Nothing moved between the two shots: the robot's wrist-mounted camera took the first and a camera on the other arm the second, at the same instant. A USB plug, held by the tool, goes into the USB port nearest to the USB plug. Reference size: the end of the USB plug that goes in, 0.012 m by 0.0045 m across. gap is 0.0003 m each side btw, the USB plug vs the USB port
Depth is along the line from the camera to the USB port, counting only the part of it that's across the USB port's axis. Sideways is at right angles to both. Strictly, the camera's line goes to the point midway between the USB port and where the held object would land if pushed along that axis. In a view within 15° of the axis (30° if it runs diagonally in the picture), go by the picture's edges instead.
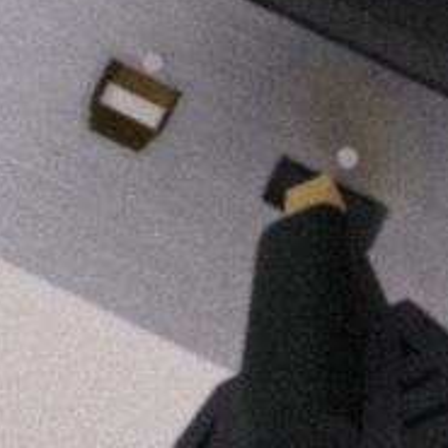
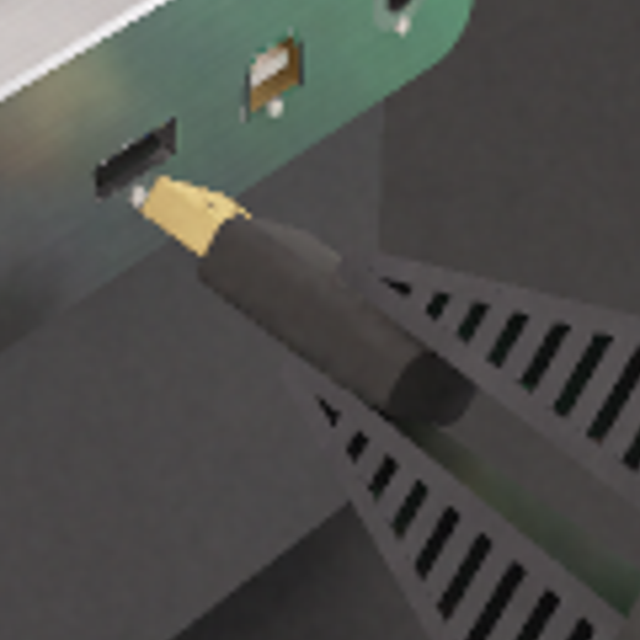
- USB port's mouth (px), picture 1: (325, 203)
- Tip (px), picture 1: (332, 237)
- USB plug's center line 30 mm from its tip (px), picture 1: (334, 431)
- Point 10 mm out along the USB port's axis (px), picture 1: (319, 243)
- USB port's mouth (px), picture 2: (135, 160)
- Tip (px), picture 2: (181, 202)
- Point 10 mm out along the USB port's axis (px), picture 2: (197, 200)
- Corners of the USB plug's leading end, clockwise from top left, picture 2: (158, 175), (222, 194), (204, 228), (139, 211)
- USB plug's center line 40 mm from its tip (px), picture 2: (435, 389)
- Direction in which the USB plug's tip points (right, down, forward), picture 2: [-0.63, -0.45, 0.63]
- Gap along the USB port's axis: 8.5 mm
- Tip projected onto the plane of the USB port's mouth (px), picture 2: (128, 168)
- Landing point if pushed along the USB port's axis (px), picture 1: (336, 203)
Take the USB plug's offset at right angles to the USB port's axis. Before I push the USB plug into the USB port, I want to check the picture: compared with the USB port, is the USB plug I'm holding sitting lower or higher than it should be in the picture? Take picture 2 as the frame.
lower
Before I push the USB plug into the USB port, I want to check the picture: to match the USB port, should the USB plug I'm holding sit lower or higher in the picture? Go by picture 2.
higher
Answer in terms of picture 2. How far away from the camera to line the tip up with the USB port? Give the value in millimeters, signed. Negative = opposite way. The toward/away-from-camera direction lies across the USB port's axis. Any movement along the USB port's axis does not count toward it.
+0.3
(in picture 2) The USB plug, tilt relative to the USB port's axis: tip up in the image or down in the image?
Up
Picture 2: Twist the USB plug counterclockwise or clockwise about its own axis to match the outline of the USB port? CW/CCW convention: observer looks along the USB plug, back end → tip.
Counterclockwise
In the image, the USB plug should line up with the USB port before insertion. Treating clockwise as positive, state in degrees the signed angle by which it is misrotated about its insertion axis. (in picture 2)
+41°
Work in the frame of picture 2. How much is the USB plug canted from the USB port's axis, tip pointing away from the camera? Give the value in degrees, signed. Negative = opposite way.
+4
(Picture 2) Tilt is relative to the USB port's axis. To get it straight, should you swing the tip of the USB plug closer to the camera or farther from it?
closer
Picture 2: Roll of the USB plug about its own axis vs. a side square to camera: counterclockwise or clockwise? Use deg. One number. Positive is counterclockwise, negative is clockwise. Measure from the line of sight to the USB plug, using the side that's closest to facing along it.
+13
